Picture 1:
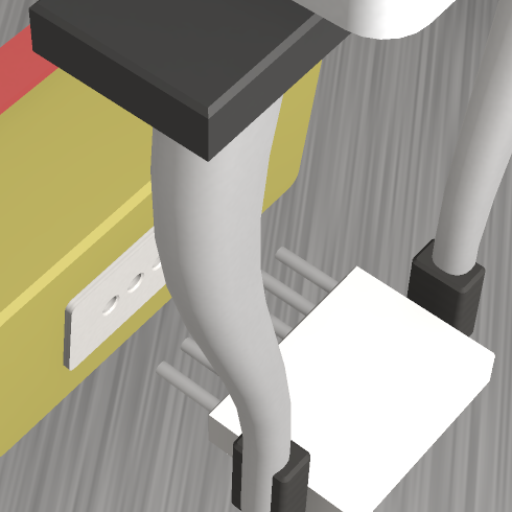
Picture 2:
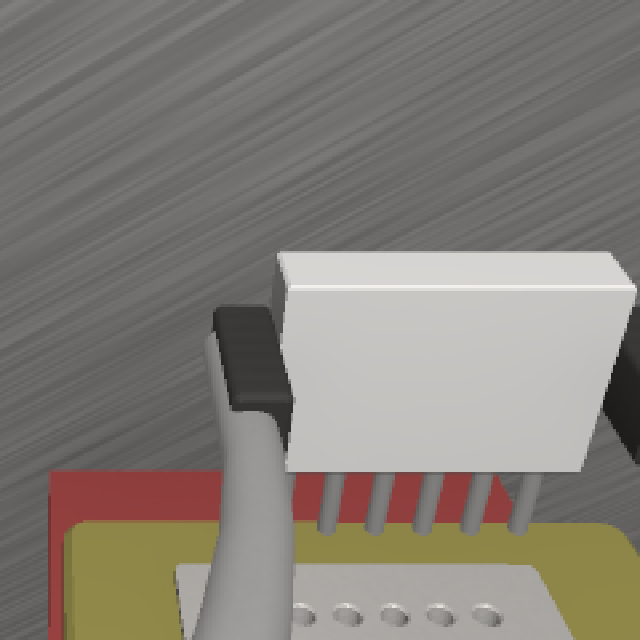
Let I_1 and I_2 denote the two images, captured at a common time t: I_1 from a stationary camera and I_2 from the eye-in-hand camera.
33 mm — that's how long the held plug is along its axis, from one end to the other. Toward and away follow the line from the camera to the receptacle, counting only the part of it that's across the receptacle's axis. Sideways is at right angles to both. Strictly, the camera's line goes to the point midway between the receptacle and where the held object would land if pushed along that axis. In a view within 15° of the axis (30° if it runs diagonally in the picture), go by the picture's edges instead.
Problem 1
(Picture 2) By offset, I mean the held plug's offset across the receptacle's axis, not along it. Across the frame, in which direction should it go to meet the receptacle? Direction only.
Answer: left
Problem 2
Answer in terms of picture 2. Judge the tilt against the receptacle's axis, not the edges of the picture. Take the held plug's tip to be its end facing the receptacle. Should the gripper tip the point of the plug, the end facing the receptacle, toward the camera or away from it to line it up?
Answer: Toward the camera
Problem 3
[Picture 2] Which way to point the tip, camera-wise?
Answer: Toward the camera.
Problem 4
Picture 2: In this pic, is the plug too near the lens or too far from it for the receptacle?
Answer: Too far
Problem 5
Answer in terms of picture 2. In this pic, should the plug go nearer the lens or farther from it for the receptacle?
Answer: Nearer
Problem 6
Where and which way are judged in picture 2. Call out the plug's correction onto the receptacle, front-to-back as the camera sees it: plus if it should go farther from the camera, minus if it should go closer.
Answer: -2.0 mm
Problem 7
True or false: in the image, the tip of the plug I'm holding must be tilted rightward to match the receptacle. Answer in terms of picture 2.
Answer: True
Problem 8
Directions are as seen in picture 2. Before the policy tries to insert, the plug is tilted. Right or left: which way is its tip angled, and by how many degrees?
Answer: Left, 2 degrees
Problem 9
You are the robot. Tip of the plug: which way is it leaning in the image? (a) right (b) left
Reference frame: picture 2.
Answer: b
